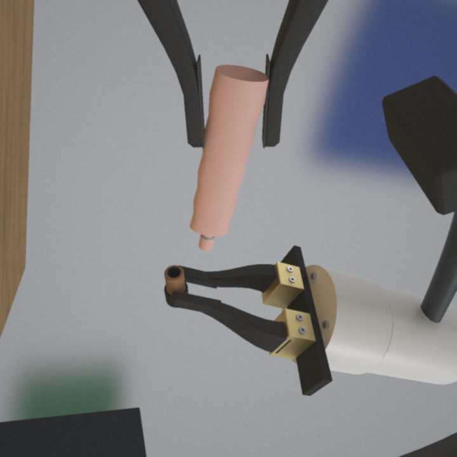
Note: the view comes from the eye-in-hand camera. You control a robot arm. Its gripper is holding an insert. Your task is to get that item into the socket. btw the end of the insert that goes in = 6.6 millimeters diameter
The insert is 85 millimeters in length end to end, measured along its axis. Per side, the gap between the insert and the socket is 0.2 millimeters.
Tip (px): (205, 245)
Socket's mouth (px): (173, 272)
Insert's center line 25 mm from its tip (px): (213, 209)
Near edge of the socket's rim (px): (174, 277)
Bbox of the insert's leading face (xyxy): [198, 240, 212, 251]
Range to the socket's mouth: 19.8 cm
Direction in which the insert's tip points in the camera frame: [-0.17, 0.64, 0.75]
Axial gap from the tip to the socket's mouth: 27.4 mm
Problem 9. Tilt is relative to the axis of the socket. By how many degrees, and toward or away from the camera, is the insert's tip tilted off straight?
6 degrees, away from the camera.
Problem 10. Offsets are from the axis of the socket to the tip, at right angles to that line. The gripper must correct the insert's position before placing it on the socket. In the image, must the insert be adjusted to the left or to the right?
To the left
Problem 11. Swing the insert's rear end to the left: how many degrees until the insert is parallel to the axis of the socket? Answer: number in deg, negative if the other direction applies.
8
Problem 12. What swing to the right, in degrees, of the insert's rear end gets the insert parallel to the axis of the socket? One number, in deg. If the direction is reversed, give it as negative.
-8
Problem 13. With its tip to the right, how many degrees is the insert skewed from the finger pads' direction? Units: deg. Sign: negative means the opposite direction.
-11
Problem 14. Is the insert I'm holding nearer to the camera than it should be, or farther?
It's nearer than it should be.
